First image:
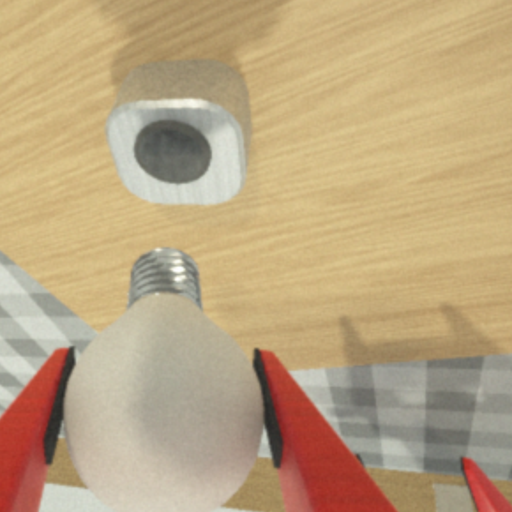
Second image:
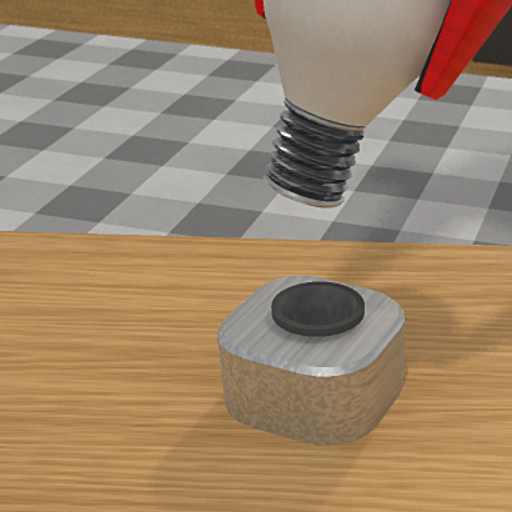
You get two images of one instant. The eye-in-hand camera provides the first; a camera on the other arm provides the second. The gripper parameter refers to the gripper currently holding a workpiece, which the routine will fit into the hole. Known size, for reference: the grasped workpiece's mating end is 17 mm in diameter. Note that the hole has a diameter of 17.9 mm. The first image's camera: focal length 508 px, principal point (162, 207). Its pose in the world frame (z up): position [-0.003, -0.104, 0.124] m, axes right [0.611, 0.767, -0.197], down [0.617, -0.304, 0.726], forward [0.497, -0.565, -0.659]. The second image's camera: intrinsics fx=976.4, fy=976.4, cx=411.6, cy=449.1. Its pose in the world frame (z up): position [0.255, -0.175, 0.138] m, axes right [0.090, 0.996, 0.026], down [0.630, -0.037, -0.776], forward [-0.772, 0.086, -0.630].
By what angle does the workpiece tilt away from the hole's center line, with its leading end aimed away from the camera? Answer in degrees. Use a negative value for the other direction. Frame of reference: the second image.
-6

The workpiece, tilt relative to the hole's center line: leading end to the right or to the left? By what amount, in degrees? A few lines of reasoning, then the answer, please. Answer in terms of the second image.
Leading end at (303, 191)
30 mm back along its center line: (347, 39)
If it were straight, that would be at (295, 35)
The difference has a component of 51.3 px to the right
At about 5.46 px/mm, that's 51.3 / 5.46 = 9.4 mm
Its back end leans asin(9.4 / 30) = 18° that way, so its leading end points to the left
Answer: left, 18°

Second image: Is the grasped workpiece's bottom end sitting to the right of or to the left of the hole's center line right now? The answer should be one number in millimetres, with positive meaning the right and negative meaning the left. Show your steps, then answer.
Leading end at (303, 191), hole at (318, 304)
Gap along the axis ≈ 32.1 mm
Pushed straight in, it lands at (309, 327)
Its miss has a component of 9.5 px to the left
Scale that way ≈ 4.45 px/mm
Offset = 9.5 / 4.45 = 2.1 mm
Answer: -2.1

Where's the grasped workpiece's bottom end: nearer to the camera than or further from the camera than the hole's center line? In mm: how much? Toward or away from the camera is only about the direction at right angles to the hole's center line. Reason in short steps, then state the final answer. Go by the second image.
The second image: leading end at (303, 191), hole at (318, 304)
The first image: leading end at (165, 273), hole at (171, 155)
Let g be the gap along the axis, d the offset away from the second image's camera, and s the offset to the right in the second image
s ≈ -2.1 mm
In the second image it looks 22.6 mm out along the axis: 0.86 g + 0.51 d = 22.6
In the first image it looks 27.7 mm out along the axis: 0.68 g - 0.47 d - 0.56 s = 27.7
Solving: g = 32.2 mm, d = -9.9 mm
Answer: nearer, 9.9 mm
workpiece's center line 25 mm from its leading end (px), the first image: (164, 353)
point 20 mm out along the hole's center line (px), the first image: (156, 209)
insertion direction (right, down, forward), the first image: [0.20, -0.73, 0.66]
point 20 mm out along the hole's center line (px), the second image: (314, 224)
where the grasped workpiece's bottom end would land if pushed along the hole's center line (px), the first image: (186, 181)
